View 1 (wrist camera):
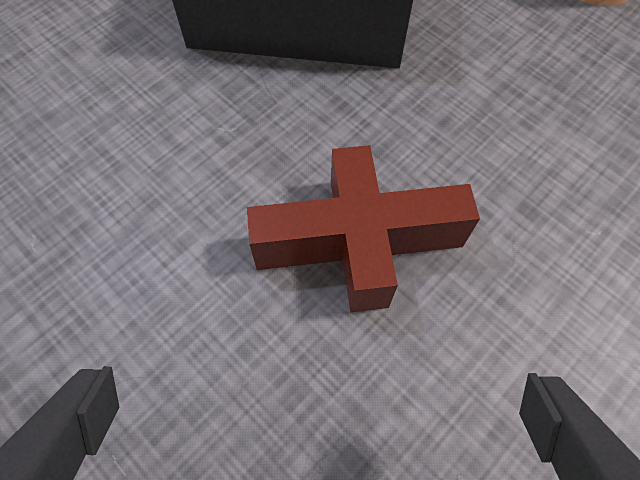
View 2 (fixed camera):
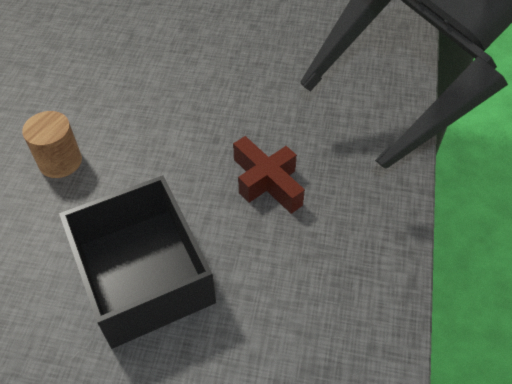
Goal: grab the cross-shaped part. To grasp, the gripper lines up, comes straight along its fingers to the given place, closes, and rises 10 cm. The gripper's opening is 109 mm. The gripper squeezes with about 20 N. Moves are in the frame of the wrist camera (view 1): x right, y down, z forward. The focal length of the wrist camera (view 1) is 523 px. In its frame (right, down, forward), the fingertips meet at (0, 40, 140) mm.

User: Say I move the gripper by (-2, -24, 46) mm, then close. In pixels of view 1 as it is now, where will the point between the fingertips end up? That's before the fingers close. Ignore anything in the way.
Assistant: (315, 285)

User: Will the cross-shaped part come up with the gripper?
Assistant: No.
